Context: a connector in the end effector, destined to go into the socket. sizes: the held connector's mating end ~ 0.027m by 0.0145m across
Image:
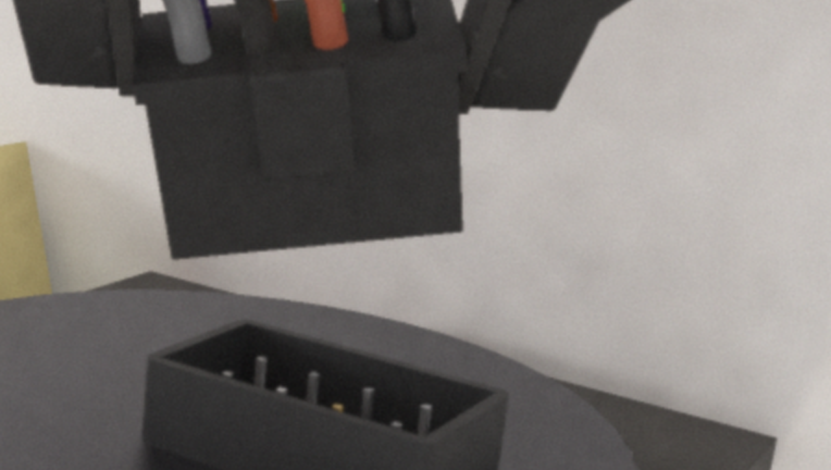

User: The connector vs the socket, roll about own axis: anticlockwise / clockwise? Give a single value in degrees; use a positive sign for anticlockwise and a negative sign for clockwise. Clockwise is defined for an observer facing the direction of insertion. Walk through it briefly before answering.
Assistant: Across its leading end, its midline runs from [175, 220] to [454, 193]
Matched to the socket, that would run from [198, 181] to [440, 236]
So it's rolled about 32° anticlockwise
Final answer: +32

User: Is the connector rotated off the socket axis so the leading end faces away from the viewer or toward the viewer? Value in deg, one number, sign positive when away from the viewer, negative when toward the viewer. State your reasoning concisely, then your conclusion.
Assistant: If it were straight, the connector would be seen about 77° from end-on
It's seen about 59° from end-on
Its rear end leans 77 - 59 = 18° toward the viewer, so its leading end points away from the viewer
Final answer: +18

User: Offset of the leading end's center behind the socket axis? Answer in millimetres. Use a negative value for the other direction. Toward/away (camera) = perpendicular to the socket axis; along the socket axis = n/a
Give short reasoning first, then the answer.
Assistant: Leading end at [313, 207], socket at [327, 374]
Gap along the axis ≈ 13.7 mm
Pushed straight in, it lands at [300, 341]
Its miss has a component of 30.0 px away from the viewer
Scale that way ≈ 3.35 px/mm
Offset = 30.0 / 3.35 = 9.0 mm
Final answer: +9.0

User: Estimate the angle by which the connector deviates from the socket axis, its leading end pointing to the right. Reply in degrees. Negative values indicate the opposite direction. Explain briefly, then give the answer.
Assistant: Leading end at [313, 207]
10 mm back along its center line: [304, 115]
If it were straight, that would be at [324, 104]
The difference has a component of 18.0 px to the left
At about 10.72 px/mm, that's 18.0 / 10.72 = 1.7 mm
Its rear end leans asin(1.7 / 10) = 10° that way, so its leading end points to the right
Final answer: +10

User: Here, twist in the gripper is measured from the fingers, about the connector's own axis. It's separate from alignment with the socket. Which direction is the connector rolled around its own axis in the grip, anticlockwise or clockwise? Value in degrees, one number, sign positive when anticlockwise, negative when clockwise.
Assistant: +1
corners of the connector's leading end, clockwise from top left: [178, 183], [446, 156], [463, 234], [171, 262]
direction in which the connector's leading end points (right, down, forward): [0.11, 0.81, 0.57]
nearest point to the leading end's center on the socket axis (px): [342, 232]
